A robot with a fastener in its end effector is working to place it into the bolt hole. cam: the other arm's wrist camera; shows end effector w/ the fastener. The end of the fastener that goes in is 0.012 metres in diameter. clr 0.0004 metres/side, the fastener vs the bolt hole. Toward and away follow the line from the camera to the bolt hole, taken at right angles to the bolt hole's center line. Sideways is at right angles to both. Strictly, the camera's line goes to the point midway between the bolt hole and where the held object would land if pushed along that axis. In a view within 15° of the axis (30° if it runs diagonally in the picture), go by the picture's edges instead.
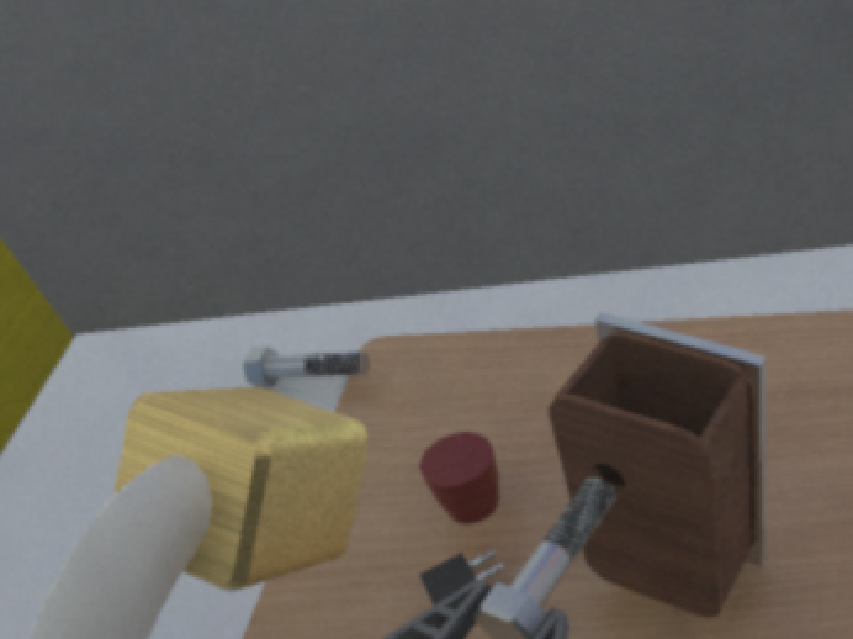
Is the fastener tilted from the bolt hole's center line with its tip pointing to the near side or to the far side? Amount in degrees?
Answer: Far side, 0.4 deg

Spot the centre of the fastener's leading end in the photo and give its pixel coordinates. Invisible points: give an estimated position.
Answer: (600, 489)

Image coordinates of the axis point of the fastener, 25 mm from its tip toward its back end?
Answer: (560, 547)

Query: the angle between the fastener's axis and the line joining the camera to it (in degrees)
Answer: 59.6 deg

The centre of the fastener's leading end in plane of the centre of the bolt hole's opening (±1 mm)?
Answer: No

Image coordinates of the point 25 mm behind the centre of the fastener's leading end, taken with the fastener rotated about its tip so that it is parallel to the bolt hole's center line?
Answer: (559, 547)

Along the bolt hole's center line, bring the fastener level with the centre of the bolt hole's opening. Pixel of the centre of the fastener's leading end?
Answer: (609, 477)
